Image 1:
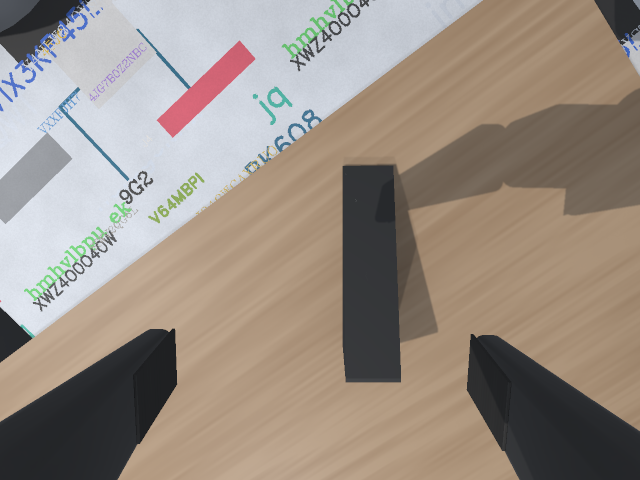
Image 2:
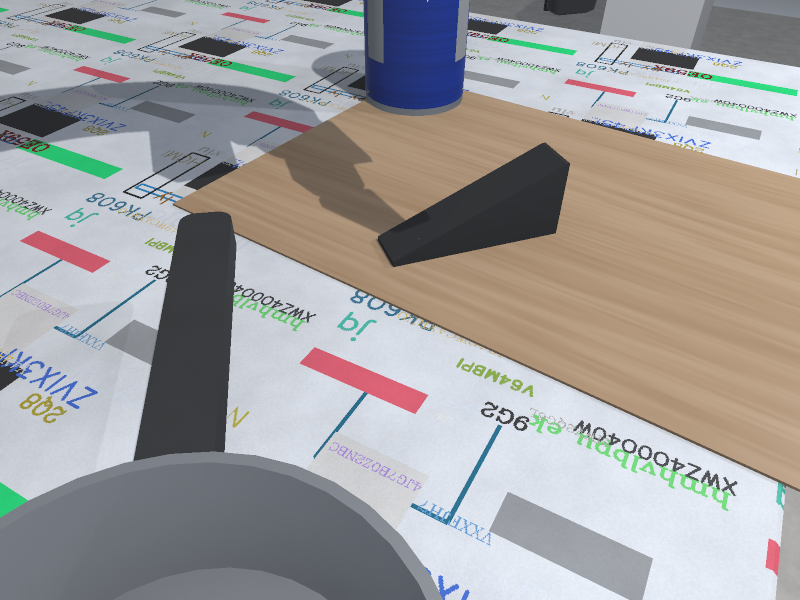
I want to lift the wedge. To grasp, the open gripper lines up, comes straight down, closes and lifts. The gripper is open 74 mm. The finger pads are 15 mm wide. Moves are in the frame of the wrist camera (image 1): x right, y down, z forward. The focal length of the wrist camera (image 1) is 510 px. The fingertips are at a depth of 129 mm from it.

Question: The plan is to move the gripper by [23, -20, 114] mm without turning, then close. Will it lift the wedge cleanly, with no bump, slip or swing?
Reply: Yes

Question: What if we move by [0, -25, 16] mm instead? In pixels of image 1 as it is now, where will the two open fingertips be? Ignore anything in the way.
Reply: [192, 255] and [452, 260]

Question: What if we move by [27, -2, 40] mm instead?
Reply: [290, 324] and [513, 328]
